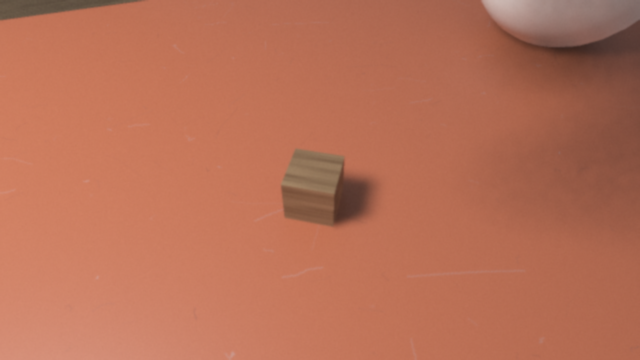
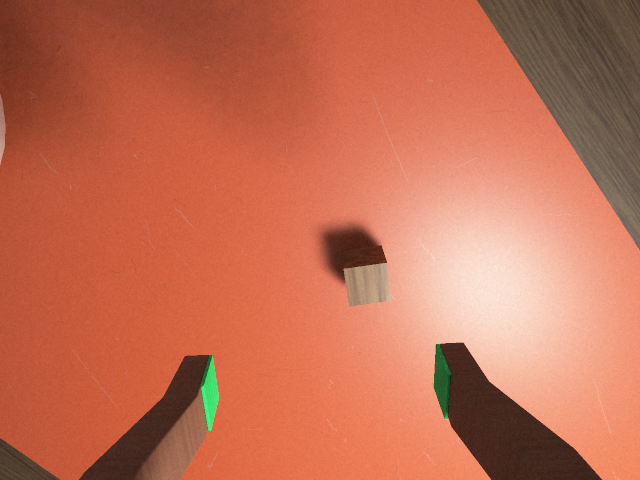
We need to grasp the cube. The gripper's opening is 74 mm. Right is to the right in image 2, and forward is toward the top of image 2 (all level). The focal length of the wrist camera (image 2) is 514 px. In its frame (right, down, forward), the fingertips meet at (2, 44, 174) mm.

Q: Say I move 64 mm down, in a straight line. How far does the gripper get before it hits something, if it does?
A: All the way

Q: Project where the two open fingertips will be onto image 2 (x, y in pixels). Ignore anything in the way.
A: (239, 287) and (402, 279)

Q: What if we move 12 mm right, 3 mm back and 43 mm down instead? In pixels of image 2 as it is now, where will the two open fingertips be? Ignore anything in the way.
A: (262, 317) and (438, 309)

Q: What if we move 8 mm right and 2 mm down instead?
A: (240, 372) and (456, 361)
